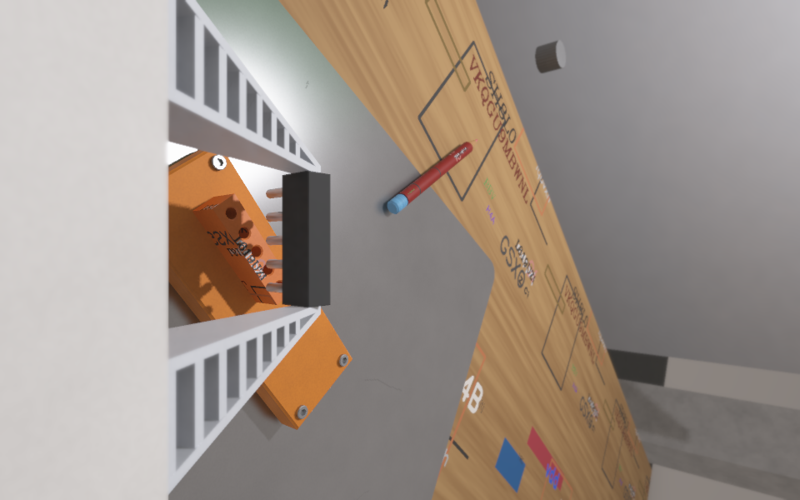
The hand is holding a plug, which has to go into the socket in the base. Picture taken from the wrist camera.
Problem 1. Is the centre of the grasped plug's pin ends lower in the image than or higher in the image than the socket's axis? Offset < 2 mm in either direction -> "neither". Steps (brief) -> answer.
Leading end at (269, 240), socket at (256, 251)
Gap along the axis ≈ 6.7 mm
Pushed straight in, it lands at (258, 240)
Its miss has a component of 10.8 px toward the top of the picture
Scale that way ≈ 2.84 px/mm
Offset = 10.8 / 2.84 = 3.8 mm
Answer: higher
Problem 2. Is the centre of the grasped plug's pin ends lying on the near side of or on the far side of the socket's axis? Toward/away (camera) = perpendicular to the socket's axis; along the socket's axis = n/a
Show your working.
Leading end at (269, 240), socket at (256, 251)
Gap along the axis ≈ 6.7 mm
Pushed straight in, it lands at (258, 240)
Its miss has a component of 2.0 px to the far side
Scale that way ≈ 2.51 px/mm
Offset = 2.0 / 2.51 = 0.8 mm
Answer: far side
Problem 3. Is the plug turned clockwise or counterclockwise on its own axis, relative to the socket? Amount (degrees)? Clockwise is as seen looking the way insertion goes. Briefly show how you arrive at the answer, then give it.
Across its leading end, its midline runs from (269, 189) to (269, 291)
Matched to the socket, that would run from (242, 196) to (294, 280)
So it's rolled about 36° clockwise
Answer: clockwise, 36 degrees
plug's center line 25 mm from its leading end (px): (317, 239)
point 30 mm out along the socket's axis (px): (311, 251)
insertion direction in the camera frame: [-0.77, 0.00, 0.64]
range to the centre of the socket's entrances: 16.6 cm
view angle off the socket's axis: 33 degrees
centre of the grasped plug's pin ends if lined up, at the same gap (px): (268, 251)
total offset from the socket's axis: 3.9 mm
